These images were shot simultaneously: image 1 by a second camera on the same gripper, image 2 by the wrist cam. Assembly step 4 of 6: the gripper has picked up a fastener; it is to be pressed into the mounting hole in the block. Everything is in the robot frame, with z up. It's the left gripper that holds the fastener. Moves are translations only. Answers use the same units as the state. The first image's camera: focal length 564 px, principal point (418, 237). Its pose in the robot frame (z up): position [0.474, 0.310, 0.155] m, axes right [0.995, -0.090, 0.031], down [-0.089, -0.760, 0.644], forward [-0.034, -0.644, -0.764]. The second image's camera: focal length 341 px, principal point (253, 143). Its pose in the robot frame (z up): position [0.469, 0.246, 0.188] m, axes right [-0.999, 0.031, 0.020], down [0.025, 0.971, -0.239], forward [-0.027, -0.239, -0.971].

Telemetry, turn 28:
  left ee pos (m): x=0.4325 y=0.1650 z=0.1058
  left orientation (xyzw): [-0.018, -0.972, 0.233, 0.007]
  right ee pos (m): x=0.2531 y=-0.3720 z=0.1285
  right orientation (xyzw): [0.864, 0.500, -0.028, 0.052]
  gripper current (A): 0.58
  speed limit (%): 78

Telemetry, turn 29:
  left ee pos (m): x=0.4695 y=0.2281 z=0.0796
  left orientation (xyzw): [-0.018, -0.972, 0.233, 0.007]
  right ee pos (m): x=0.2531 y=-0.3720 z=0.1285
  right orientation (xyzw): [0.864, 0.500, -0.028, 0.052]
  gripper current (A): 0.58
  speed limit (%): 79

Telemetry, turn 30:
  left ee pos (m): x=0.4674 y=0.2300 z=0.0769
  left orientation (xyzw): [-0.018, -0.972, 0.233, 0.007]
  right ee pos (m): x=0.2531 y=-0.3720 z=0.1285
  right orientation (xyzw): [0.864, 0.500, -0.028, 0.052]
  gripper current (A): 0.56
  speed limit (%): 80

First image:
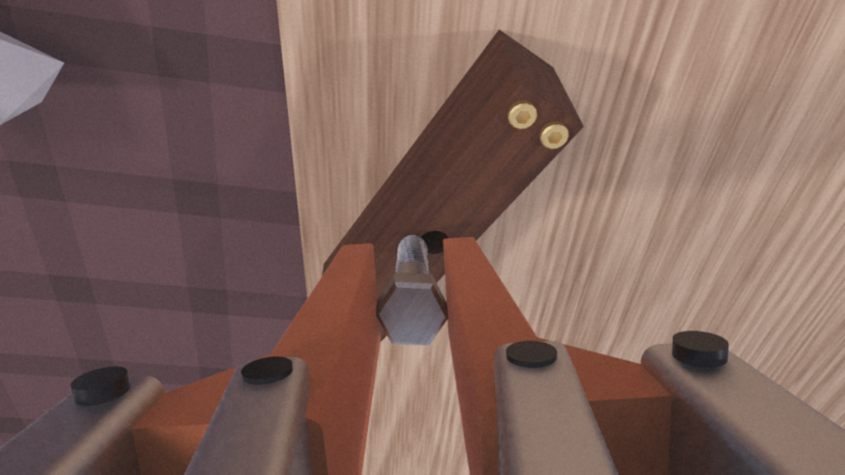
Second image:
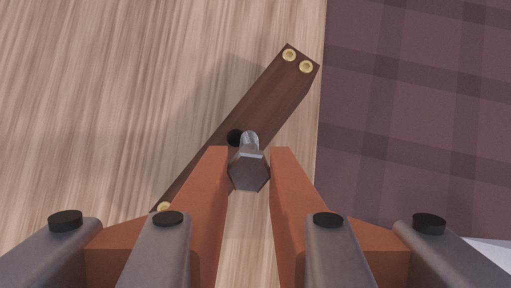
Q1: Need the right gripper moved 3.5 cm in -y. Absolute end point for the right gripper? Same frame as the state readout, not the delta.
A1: x=0.2531 y=-0.4070 z=0.1285
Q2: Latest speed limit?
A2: 80%
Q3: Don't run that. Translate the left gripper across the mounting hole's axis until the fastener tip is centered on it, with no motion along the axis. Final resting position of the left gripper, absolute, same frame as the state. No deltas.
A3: x=0.4735 y=0.2286 z=0.0769
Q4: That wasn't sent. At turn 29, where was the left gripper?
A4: x=0.4695 y=0.2281 z=0.0796
